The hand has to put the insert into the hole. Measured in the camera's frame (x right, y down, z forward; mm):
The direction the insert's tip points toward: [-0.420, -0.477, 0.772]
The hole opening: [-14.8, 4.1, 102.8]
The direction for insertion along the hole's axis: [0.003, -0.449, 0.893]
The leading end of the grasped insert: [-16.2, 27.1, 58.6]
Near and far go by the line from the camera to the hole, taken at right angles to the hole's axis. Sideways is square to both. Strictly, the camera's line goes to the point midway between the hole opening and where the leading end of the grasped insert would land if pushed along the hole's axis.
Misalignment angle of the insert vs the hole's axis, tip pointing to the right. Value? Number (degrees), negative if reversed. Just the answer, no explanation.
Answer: -25

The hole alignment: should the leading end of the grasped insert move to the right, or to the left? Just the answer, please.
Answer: right

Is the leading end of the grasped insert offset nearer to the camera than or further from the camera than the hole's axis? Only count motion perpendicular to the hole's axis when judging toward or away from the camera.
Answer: further
